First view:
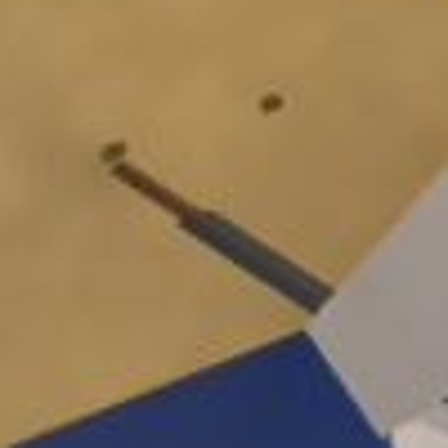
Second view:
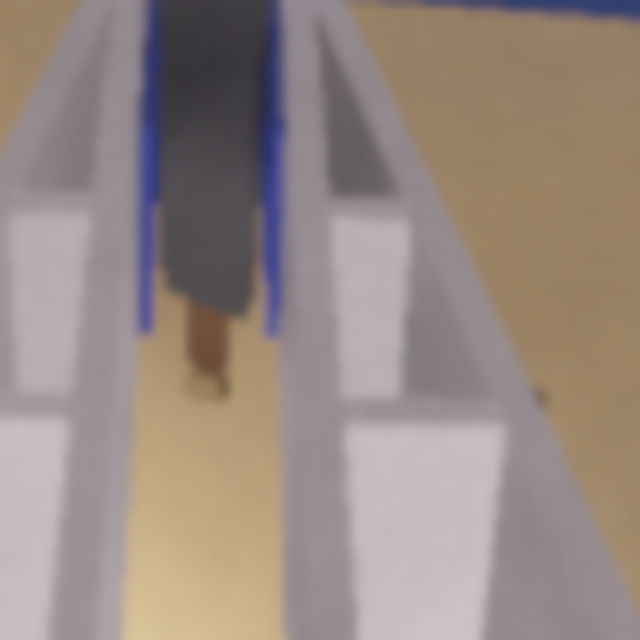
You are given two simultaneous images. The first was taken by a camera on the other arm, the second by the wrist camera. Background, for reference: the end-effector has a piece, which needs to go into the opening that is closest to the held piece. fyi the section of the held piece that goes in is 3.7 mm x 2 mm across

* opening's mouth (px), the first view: (114, 152)
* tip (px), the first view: (120, 168)
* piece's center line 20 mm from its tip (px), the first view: (240, 247)
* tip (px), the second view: (207, 362)
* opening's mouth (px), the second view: (206, 387)
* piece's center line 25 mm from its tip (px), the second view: (210, 221)
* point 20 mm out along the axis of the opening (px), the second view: (247, 370)
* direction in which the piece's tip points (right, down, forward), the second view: [-0.01, 0.53, 0.85]
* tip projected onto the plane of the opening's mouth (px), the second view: (205, 362)
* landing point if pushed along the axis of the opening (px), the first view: (116, 167)
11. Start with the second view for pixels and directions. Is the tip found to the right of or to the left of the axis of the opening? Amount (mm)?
0.1 mm left
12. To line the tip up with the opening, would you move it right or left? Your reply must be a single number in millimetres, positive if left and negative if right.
-0.1
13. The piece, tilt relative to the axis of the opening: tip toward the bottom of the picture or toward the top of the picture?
down
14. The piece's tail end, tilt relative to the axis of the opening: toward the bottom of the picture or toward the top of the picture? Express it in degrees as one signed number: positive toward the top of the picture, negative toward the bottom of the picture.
20
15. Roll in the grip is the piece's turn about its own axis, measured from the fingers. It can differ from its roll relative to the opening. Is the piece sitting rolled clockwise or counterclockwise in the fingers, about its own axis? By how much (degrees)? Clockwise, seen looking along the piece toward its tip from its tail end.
Unclear from this view: somewhere between 44° clockwise and 10° clockwise. I'd look again from closer, or from another side.
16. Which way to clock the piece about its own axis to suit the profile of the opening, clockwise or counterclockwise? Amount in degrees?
Can't tell exactly from this view: somewhere between 16° counterclockwise and 50° counterclockwise. I'd look again from closer, or from another side.
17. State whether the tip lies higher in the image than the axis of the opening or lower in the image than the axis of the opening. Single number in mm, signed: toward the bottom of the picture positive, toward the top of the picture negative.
-2.0
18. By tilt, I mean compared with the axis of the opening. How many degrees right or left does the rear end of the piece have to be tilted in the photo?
8° right.
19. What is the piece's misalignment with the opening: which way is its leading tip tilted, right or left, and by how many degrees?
Right, 8 degrees
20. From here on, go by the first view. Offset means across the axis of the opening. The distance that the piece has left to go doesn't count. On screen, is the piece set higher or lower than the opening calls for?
lower
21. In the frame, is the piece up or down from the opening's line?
It's down from the line in the frame.
